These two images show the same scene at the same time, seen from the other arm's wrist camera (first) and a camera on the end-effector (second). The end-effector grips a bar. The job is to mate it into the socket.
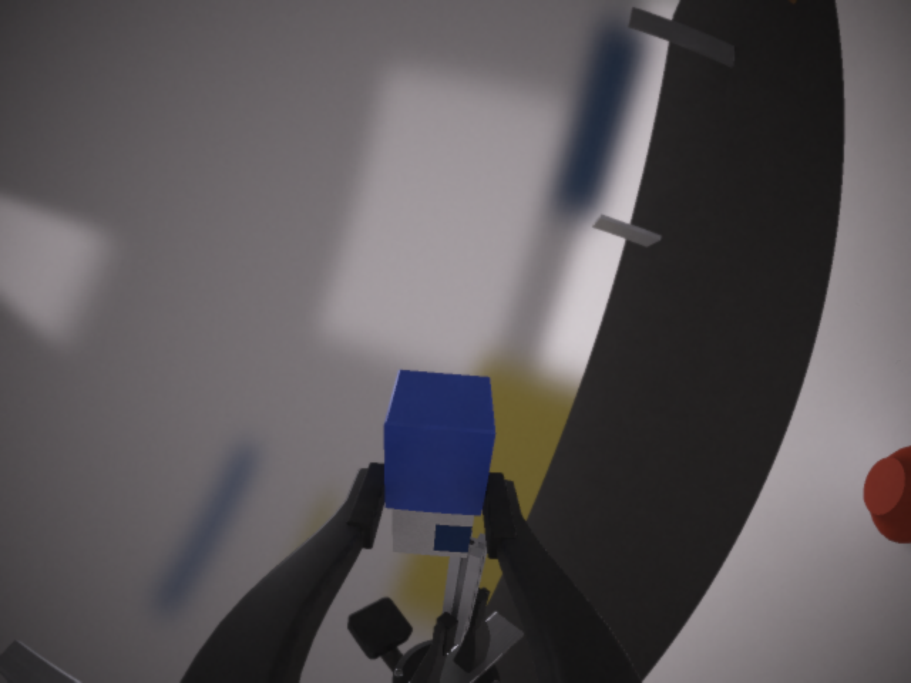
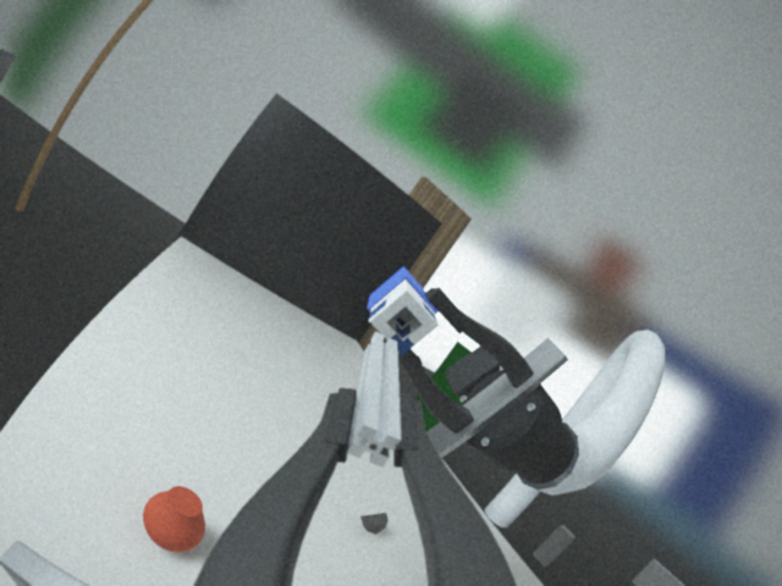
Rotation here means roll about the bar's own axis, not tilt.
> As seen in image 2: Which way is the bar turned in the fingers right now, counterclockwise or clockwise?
Clockwise

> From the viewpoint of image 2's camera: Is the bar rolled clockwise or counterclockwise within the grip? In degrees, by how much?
Clockwise, 22°
